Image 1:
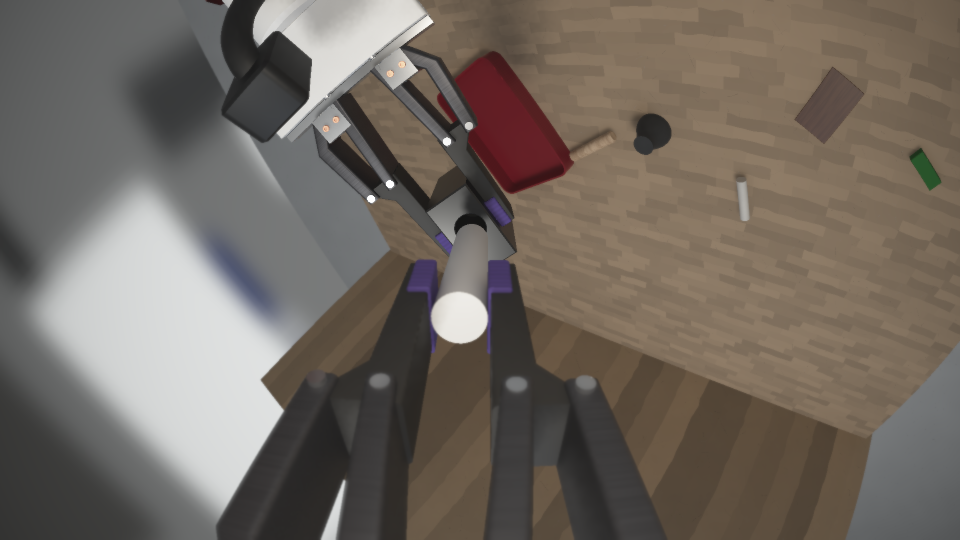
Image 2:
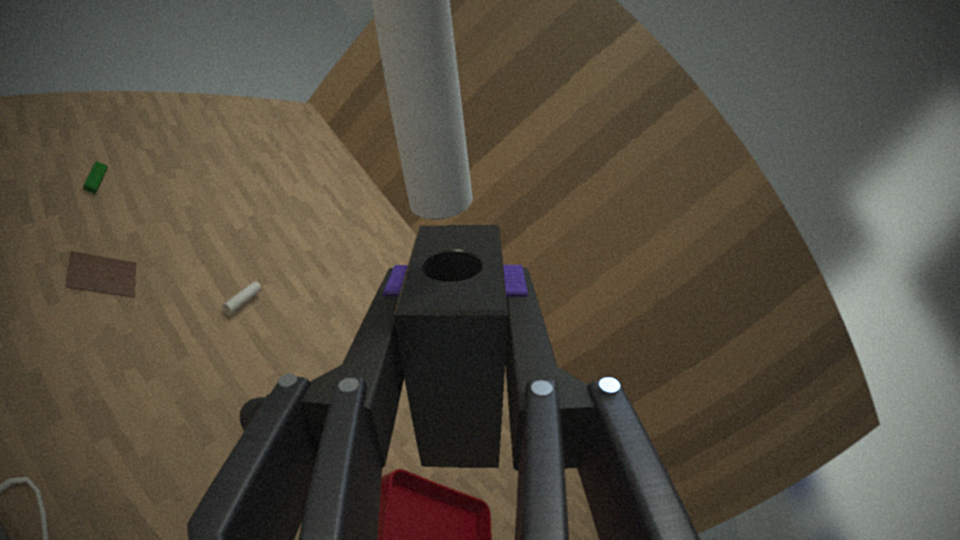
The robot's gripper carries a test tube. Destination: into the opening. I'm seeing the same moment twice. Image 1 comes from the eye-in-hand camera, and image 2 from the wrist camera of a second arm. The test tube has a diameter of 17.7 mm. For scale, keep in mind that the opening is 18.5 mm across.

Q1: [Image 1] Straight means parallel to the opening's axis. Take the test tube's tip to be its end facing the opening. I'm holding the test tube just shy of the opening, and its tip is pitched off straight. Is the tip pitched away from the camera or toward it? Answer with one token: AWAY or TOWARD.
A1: AWAY
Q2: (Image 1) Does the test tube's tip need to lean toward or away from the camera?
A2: It needs to lean toward the camera.
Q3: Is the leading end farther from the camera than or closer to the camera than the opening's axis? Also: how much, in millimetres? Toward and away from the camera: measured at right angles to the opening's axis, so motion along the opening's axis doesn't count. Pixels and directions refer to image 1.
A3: Closer, 2.0 mm
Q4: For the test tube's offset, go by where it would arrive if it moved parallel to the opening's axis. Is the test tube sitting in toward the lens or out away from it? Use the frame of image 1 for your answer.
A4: in
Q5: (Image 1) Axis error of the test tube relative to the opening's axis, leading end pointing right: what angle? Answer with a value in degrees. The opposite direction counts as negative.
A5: 1.2
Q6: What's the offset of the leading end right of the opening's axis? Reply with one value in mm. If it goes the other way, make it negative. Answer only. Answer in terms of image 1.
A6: 1.2
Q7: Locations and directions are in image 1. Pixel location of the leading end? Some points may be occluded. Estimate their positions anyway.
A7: (471,239)
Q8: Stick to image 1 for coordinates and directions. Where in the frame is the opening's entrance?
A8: (470,228)
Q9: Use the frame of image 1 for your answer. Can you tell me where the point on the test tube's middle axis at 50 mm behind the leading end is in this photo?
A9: (467,267)
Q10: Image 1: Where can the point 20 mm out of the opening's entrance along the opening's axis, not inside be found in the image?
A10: (469,242)
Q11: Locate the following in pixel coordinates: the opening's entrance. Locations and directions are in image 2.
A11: (451,264)
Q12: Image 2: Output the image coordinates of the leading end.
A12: (441,204)
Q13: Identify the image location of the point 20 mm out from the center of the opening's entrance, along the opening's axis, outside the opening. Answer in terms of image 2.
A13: (449,203)
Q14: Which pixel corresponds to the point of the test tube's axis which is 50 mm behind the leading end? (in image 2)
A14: (414,24)
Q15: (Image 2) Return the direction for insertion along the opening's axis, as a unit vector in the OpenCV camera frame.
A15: [0.00, 0.85, 0.52]
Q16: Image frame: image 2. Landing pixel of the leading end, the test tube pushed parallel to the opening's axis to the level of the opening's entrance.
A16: (444,265)
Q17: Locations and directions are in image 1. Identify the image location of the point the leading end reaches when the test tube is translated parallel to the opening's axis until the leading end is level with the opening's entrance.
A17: (472,225)
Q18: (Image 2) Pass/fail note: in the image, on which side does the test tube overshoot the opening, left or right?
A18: Left
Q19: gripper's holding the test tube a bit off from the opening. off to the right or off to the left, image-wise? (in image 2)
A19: to the left
